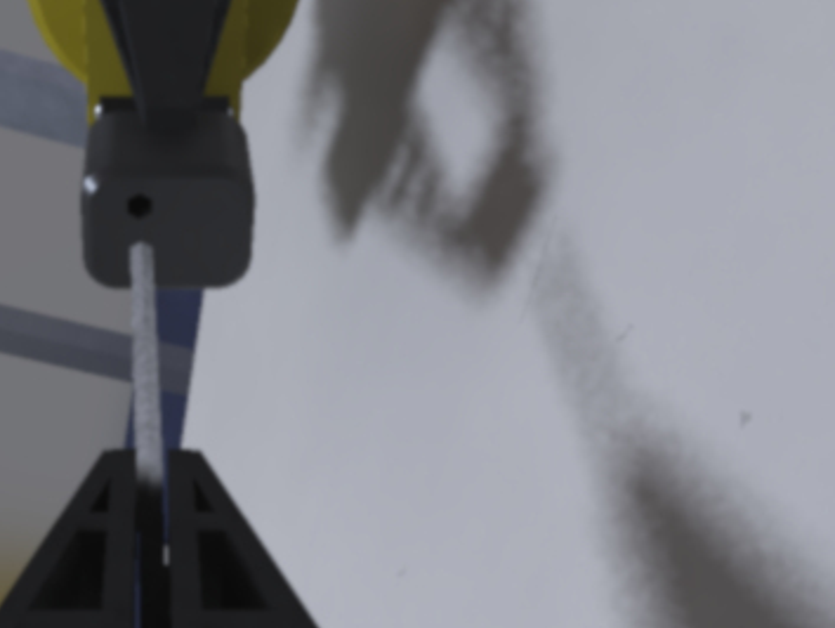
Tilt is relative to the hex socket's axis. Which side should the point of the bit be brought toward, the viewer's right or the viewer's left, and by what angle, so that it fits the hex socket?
The viewer's right, 2°
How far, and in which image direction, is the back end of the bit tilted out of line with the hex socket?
2° to the right
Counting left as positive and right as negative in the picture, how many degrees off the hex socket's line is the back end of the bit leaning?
-2°
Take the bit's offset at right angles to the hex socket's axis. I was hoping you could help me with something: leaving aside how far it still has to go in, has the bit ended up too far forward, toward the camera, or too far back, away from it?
back
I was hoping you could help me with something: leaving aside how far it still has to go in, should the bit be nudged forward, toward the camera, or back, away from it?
forward
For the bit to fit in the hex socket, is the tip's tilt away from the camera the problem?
No
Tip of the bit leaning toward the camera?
Yes
